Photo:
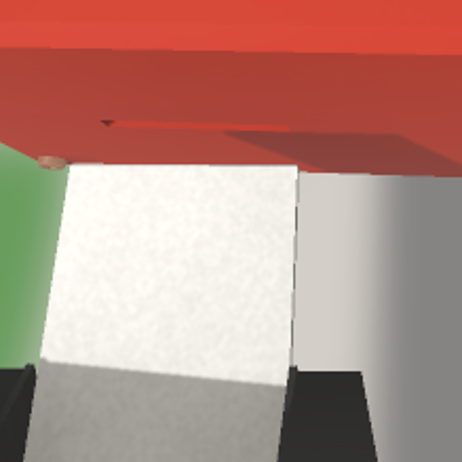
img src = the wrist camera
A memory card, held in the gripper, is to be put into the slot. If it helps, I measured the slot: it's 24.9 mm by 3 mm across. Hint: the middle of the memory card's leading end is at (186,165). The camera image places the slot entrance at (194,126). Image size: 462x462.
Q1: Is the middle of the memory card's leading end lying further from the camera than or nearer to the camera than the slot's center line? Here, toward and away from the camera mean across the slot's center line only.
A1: nearer
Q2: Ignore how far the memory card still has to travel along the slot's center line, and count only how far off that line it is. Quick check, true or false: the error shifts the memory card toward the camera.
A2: True
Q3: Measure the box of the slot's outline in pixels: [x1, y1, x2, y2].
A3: [99, 120, 290, 131]
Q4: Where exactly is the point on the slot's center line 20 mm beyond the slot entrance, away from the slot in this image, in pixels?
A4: (168,293)
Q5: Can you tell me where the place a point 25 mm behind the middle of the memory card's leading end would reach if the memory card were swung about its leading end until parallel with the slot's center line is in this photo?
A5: (141,446)
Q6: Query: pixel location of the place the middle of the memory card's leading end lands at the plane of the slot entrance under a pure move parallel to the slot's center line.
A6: (198,88)
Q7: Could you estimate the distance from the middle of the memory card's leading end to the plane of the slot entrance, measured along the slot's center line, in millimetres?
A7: 8 mm
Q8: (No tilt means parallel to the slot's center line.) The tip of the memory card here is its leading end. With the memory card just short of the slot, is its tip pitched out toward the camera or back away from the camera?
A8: Out toward the camera
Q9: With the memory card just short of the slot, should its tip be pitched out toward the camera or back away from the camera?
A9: Back away from the camera
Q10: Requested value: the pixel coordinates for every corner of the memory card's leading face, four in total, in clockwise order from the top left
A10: (70,163), (297,164), (299,167), (77,166)
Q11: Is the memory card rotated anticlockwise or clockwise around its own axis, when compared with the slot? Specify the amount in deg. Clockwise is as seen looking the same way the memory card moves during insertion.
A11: clockwise, 4 degrees
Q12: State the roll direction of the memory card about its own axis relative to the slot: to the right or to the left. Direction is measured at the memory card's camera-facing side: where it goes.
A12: right
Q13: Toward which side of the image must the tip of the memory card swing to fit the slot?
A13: Right
